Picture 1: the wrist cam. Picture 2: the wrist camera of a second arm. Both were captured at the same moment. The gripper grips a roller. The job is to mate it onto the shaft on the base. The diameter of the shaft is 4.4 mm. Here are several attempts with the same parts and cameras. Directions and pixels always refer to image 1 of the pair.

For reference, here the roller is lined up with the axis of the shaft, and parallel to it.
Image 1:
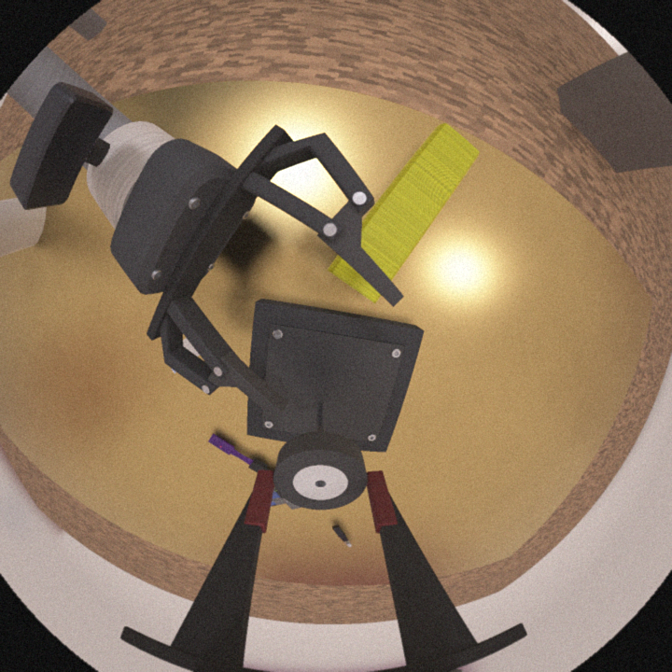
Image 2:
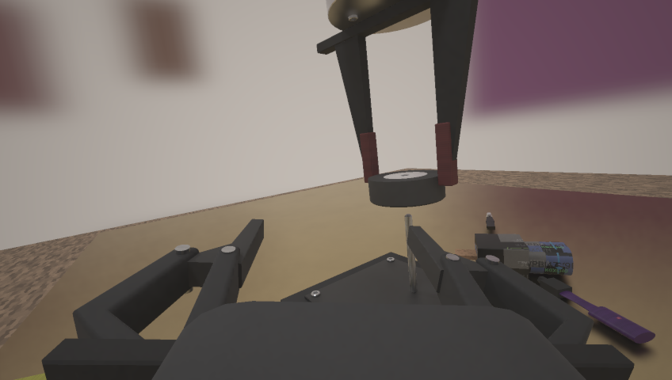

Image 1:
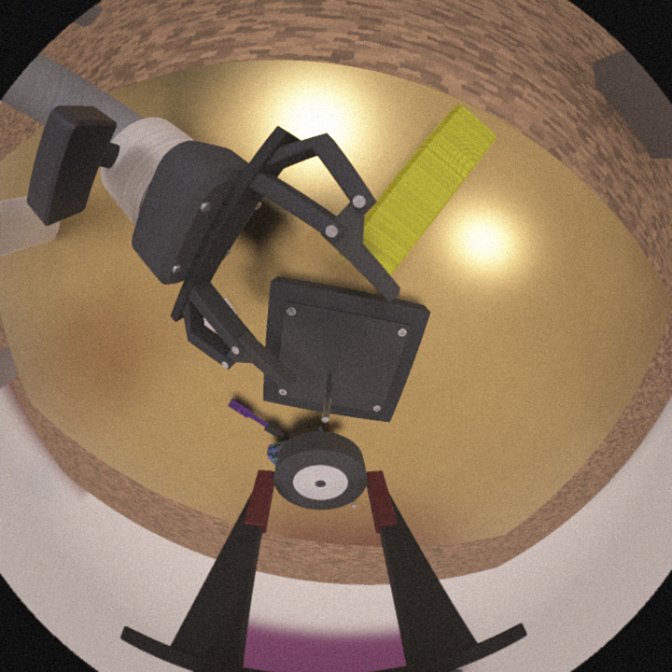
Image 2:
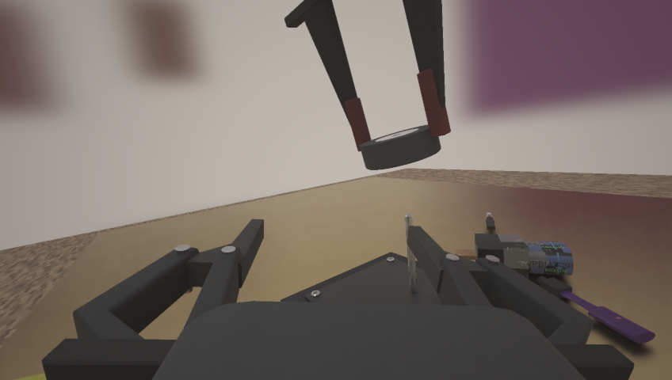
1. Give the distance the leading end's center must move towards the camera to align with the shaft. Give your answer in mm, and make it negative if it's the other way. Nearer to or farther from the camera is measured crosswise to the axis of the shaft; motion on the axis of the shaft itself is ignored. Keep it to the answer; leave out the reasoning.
-1.1
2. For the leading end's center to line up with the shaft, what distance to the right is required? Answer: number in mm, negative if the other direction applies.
0.0
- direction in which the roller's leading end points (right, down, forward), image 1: [-0.05, -0.27, 0.96]

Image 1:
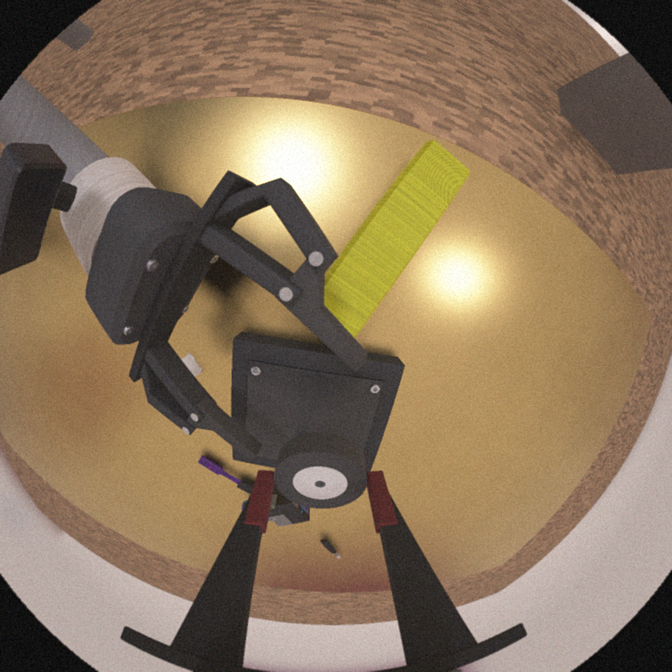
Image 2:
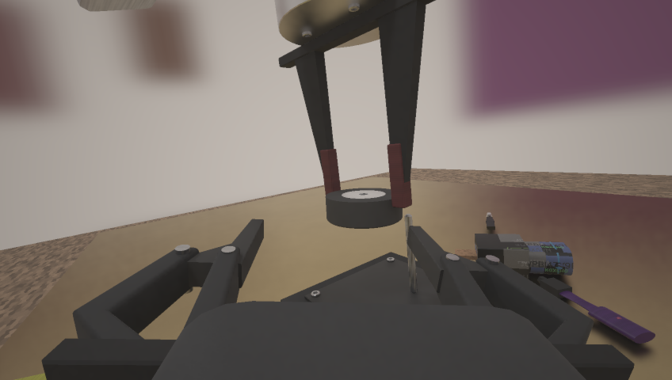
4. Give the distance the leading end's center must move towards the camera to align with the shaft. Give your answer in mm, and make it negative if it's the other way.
-23.4
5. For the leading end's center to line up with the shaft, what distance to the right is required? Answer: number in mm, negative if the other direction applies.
-12.7
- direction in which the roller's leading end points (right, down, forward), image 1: [0.00, -0.31, 0.95]

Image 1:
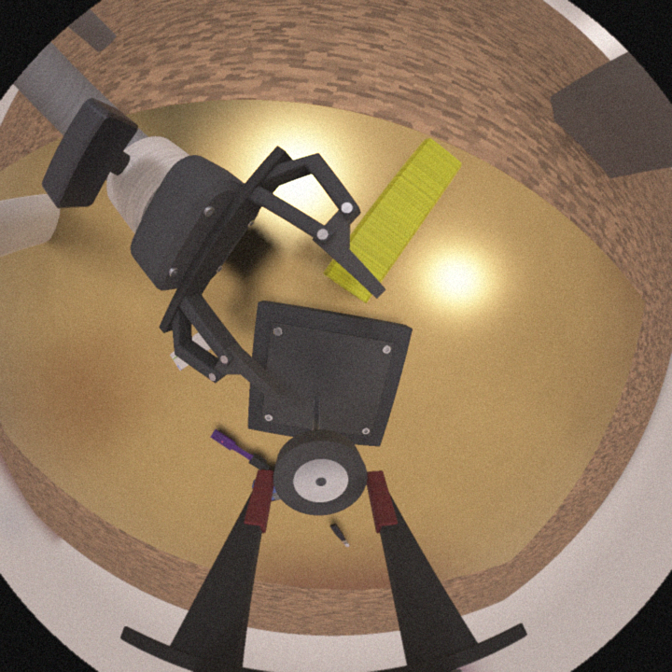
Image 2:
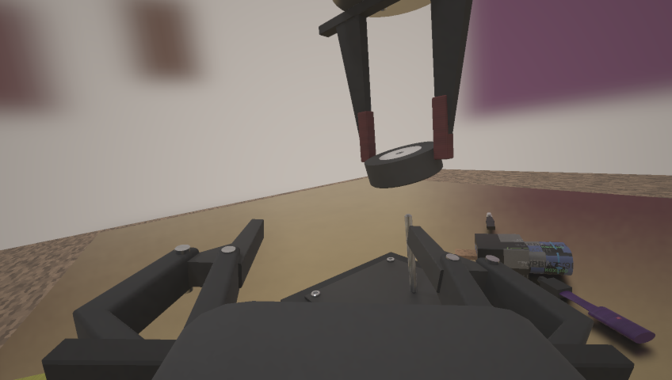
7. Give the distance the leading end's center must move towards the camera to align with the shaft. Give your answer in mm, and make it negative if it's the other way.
3.3
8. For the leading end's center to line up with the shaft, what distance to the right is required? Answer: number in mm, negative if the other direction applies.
-1.8
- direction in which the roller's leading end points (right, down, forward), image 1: [-0.13, -0.03, 0.99]

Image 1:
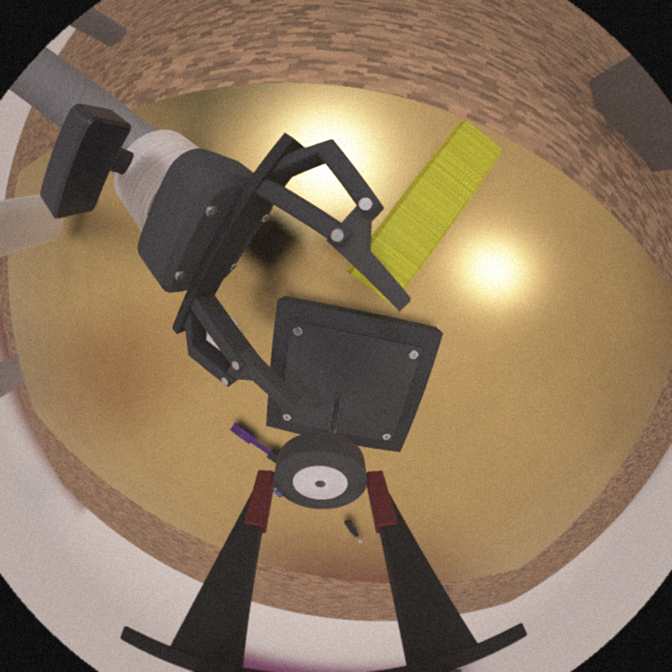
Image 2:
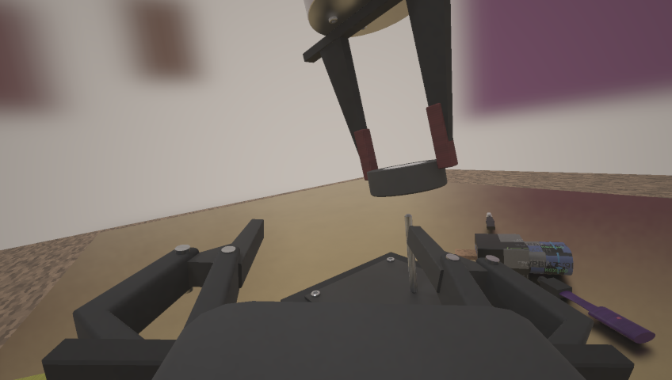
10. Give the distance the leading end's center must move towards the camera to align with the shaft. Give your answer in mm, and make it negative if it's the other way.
-1.5
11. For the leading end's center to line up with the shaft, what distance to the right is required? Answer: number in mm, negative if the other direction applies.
2.7
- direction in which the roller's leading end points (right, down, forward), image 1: [-0.01, -0.29, 0.96]
